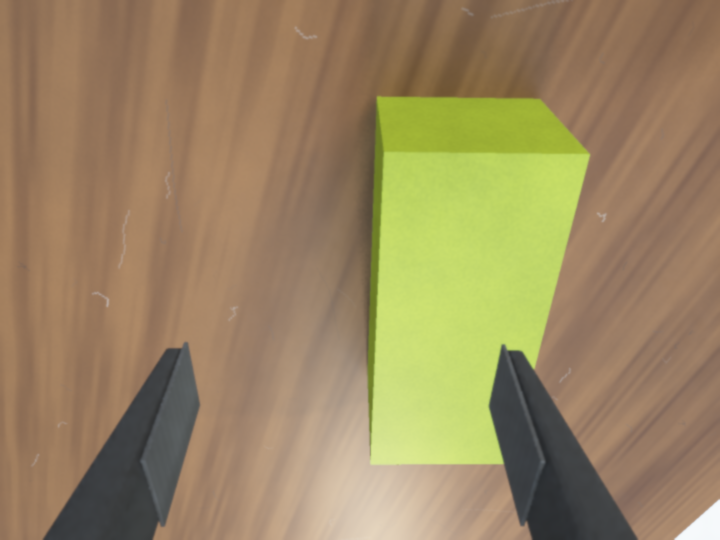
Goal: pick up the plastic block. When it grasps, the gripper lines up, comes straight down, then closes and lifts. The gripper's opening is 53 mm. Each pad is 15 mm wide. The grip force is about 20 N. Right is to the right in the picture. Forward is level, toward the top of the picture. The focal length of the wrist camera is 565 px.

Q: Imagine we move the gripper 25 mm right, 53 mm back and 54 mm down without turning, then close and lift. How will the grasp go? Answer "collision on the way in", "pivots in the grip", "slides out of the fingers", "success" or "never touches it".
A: success

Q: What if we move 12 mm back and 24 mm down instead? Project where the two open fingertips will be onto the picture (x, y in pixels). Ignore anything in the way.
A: [227, 335] and [465, 337]

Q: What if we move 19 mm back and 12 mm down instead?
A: [222, 398] and [470, 400]
